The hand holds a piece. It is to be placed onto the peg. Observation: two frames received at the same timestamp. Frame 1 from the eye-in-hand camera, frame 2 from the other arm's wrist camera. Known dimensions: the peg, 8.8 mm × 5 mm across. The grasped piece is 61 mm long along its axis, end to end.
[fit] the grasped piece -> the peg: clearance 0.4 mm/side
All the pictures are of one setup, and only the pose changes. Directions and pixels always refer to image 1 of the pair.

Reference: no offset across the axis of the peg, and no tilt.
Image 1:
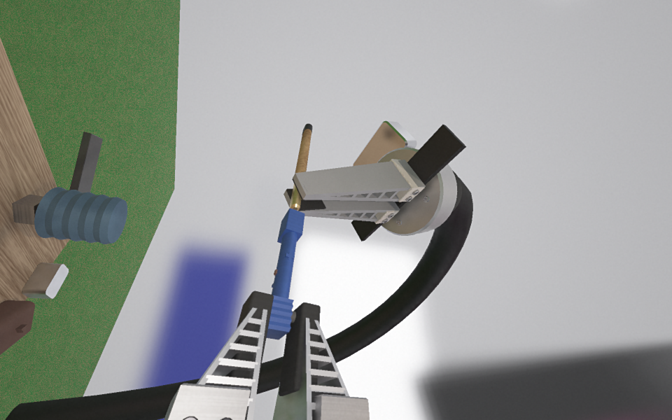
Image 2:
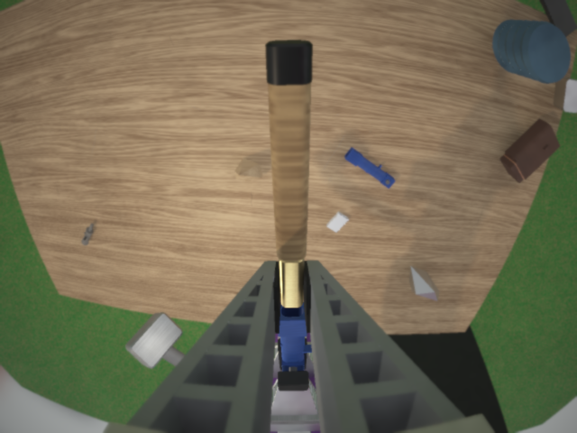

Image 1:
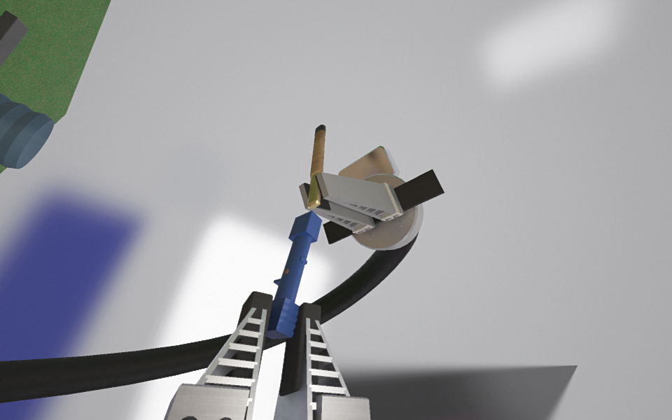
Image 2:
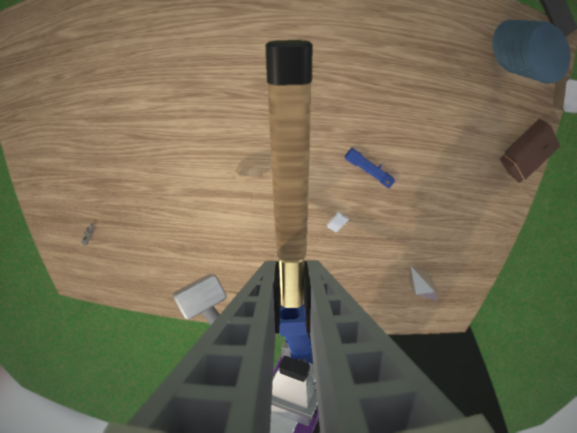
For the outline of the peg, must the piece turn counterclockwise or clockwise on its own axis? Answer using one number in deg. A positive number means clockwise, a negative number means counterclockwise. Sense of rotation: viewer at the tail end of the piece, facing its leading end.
0
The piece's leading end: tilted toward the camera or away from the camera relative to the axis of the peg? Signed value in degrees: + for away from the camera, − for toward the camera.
-2
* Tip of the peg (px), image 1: (313, 206)
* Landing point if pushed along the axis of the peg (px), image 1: (310, 201)
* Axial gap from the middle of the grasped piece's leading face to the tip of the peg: 13.9 mm

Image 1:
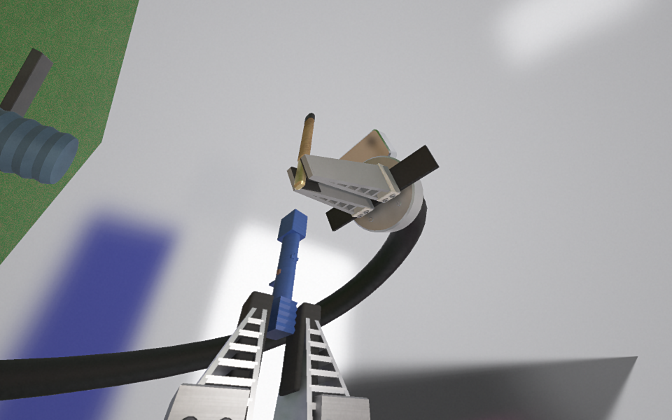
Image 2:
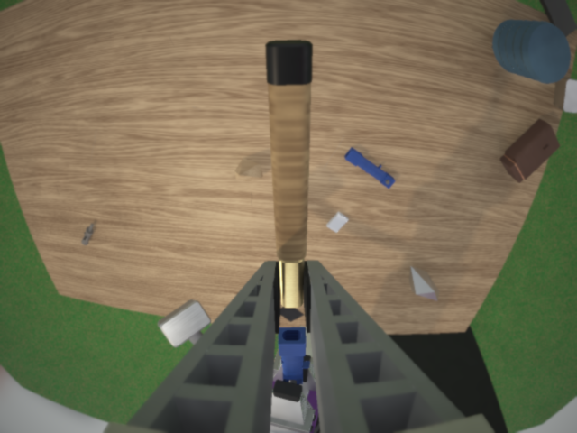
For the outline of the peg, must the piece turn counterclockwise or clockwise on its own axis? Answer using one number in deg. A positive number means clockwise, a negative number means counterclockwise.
0
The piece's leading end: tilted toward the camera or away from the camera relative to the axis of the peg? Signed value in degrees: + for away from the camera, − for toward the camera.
0
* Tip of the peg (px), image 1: (299, 186)
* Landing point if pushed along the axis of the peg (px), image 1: (299, 186)
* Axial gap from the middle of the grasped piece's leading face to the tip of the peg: 27.1 mm

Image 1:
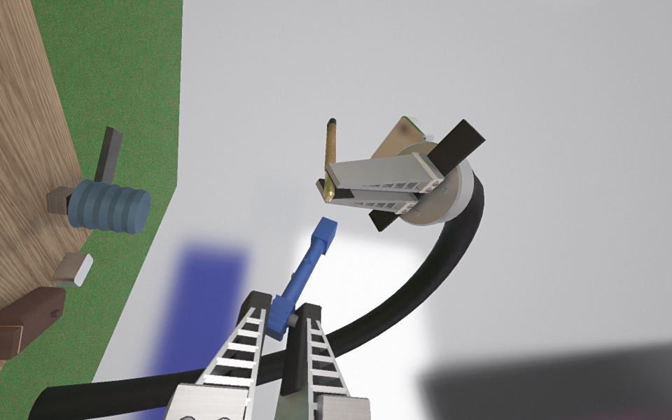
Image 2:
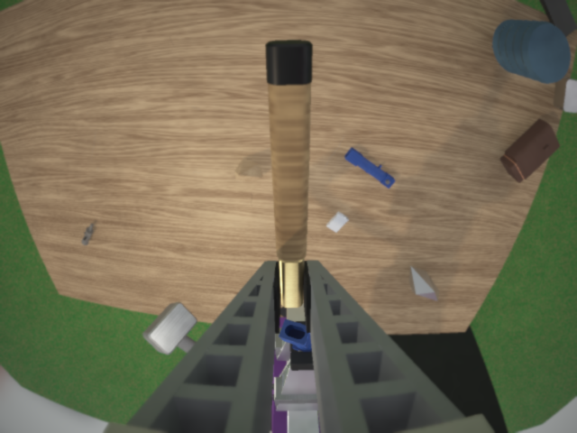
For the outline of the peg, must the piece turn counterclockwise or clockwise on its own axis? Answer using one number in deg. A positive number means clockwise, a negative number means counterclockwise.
22
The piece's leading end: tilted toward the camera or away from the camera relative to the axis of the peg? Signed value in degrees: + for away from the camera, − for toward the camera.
3
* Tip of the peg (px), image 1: (328, 198)
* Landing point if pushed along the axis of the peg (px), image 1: (329, 199)
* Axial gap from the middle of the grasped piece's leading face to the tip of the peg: 21.6 mm

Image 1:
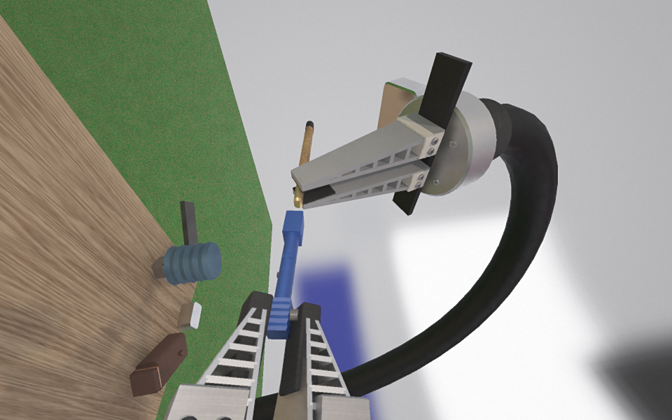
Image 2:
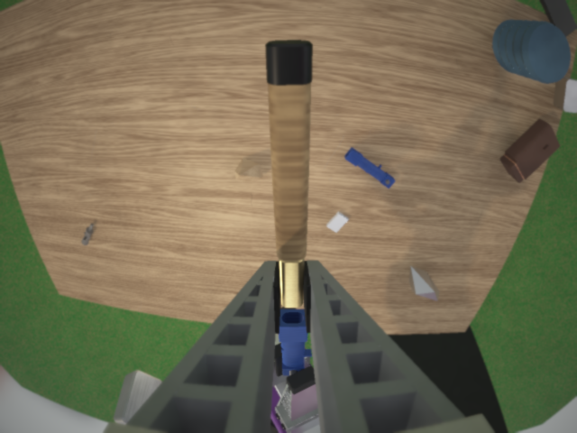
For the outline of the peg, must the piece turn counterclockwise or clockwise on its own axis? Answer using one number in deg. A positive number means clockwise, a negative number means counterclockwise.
0
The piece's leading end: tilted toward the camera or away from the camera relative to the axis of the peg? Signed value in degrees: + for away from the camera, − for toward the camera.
0
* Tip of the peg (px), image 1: (297, 204)
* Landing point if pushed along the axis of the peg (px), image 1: (297, 204)
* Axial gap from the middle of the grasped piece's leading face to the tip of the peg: 10.8 mm
